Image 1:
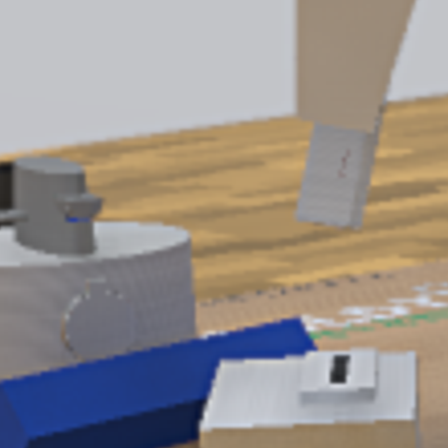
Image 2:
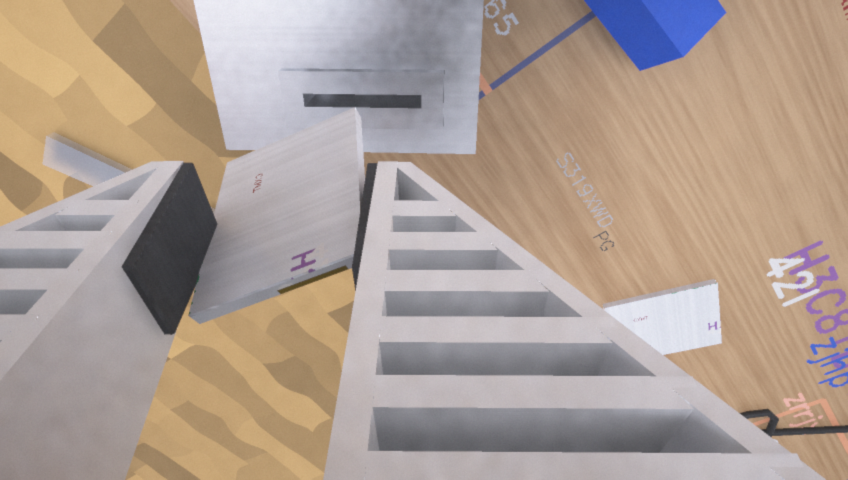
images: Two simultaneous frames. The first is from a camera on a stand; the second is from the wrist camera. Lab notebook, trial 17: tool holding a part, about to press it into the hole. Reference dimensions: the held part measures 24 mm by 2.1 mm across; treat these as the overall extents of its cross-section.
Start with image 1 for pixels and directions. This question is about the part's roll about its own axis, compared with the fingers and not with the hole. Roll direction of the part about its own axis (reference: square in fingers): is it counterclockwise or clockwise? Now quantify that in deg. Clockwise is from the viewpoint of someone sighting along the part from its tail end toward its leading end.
counterclockwise, 21.5°

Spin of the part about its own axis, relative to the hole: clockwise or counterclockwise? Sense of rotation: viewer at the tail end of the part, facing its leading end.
counterclockwise

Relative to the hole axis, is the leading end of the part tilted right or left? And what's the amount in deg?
left, 14.7°

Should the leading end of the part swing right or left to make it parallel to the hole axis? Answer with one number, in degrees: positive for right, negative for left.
14.7

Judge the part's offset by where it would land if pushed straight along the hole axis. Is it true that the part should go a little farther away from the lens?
Yes

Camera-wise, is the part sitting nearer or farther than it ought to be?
nearer

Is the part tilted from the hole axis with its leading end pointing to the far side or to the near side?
near side
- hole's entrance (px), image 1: [339, 369]
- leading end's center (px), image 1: [326, 225]
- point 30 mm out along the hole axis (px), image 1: [328, 185]
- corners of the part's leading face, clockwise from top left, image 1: [294, 220], [348, 227], [360, 230], [306, 222]
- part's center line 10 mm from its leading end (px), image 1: [339, 163]
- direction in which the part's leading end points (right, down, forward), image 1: [-0.20, 0.98, 0.04]
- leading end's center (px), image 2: [292, 139]
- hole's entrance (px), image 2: [362, 101]
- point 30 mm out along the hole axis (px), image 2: [331, 154]
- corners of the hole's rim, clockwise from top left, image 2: [302, 93], [421, 95], [421, 108], [304, 106]
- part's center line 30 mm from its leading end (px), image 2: [278, 277]
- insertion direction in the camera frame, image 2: [0.06, -0.52, 0.85]
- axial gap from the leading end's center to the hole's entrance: 24.7 mm
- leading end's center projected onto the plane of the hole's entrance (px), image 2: [326, 98]
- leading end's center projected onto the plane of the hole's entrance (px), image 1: [335, 378]
